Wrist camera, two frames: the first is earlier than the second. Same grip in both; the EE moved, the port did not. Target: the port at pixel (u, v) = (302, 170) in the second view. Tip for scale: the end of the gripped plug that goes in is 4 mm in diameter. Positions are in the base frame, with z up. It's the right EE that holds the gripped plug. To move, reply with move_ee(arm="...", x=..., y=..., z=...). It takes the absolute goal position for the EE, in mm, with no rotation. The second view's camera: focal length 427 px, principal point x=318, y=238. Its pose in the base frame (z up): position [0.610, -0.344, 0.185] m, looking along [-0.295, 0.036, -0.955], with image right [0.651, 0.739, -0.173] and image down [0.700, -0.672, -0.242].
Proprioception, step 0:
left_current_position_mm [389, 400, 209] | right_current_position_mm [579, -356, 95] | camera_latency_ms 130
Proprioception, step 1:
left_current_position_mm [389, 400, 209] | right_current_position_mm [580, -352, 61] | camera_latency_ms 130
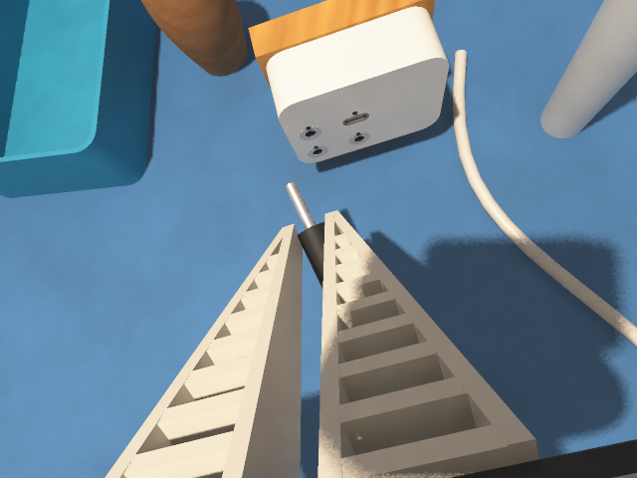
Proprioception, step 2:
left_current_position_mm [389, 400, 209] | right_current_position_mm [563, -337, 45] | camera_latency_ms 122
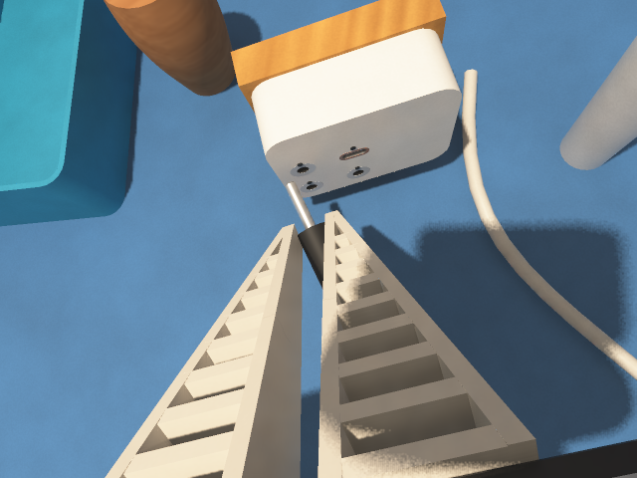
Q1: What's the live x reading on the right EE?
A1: 563
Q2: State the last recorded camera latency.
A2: 122 ms
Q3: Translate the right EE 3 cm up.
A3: move_ee(arm="right", x=563, y=-337, z=75)
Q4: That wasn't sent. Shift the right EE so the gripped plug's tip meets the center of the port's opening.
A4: move_ee(arm="right", x=561, y=-330, z=40)
